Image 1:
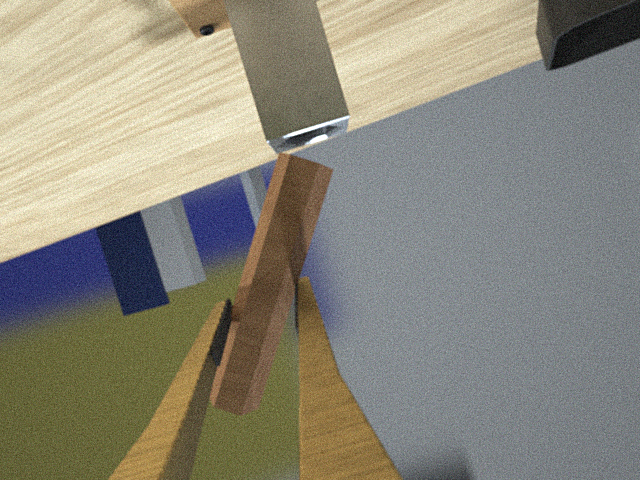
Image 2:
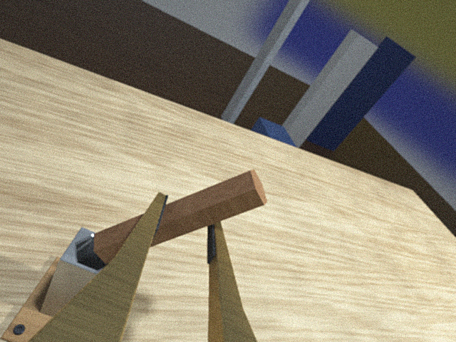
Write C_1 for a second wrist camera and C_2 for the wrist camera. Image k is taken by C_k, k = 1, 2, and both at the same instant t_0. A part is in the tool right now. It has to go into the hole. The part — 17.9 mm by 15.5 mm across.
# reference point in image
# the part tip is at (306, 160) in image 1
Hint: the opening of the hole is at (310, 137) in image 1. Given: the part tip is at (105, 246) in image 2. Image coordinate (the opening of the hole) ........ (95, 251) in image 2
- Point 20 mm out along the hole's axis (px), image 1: (328, 198)
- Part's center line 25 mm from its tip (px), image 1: (283, 236)
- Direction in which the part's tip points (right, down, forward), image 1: [0.30, -0.95, -0.10]
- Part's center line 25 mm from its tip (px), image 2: (147, 229)
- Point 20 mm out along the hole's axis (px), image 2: (107, 226)
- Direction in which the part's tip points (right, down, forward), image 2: [-0.89, 0.37, 0.26]
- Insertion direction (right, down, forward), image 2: [-0.48, 0.72, 0.51]
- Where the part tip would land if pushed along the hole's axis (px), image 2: (102, 253)
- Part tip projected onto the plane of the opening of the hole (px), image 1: (300, 140)
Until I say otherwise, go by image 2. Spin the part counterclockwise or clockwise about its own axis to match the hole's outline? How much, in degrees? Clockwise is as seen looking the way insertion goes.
0 degrees
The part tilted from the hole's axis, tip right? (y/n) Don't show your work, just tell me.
No
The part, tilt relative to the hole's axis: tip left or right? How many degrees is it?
34 degrees left
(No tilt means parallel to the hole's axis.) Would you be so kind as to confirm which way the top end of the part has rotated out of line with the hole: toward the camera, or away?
Away
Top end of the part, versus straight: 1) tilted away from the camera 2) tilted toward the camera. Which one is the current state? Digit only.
1
